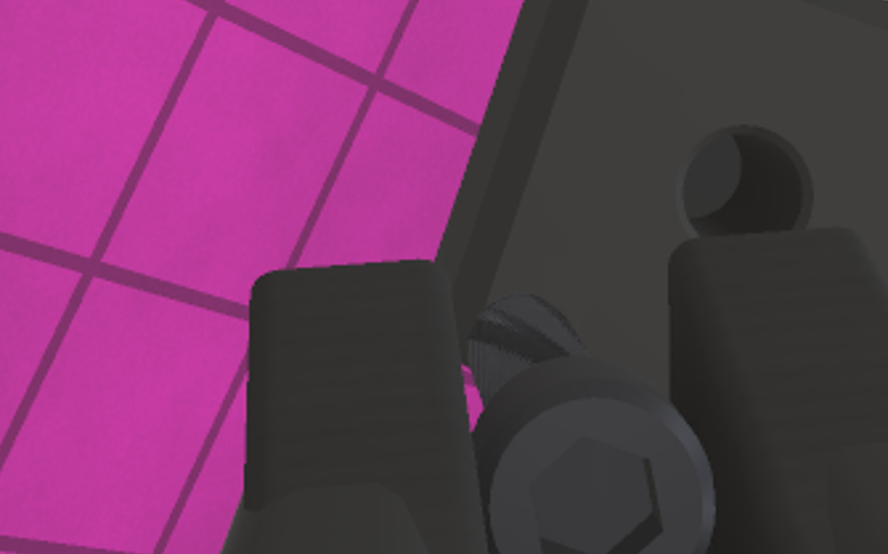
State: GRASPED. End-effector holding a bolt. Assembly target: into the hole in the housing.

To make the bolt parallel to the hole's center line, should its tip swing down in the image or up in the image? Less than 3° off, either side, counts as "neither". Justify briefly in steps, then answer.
Tip at [520, 347]
30 mm back along its center line: [589, 492]
If it were straight, that would be at [590, 492]
The difference has a component of 0.4 px down in the image
At about 26.33 px/mm, that's 0.4 / 26.33 = 0.0 mm
Its back end leans asin(0.0 / 30) = 0° that way
Final answer: neither

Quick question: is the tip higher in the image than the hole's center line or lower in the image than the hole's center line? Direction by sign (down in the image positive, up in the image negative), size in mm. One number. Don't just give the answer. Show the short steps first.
Tip at [520, 347], hole at [744, 195]
Gap along the axis ≈ 10.1 mm
Pushed straight in, it lands at [505, 315]
Its miss has a component of 119.9 px down in the image
Scale that way ≈ 17.01 px/mm
Offset = 119.9 / 17.01 = 7.0 mm
Final answer: 7.0
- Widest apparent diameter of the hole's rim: 122 px
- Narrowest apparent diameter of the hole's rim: 119 px
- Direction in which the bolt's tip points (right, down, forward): [-0.02, 0.08, 1.00]
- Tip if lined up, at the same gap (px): [782, 215]
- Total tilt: 0°
